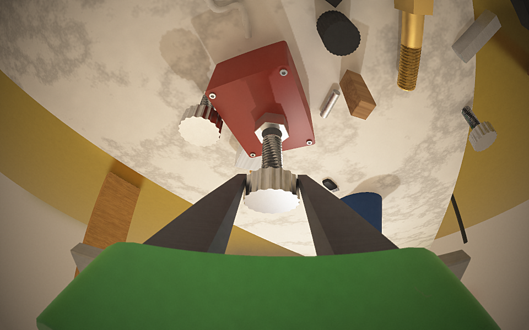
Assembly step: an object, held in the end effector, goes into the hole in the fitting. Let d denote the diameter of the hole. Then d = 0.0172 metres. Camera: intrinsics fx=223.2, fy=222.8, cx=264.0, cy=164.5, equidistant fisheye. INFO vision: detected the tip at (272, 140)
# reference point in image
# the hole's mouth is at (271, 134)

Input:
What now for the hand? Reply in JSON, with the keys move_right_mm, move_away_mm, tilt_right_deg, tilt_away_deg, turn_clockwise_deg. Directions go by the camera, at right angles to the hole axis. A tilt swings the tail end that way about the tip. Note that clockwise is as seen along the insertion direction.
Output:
{"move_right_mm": -0.3, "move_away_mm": 0.3, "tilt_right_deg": 0, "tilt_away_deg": 0, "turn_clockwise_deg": 0}
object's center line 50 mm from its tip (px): (271, 194)
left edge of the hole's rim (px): (261, 134)
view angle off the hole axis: 46 deg
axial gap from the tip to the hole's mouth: 7 mm
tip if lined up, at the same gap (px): (271, 140)
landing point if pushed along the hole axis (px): (272, 134)
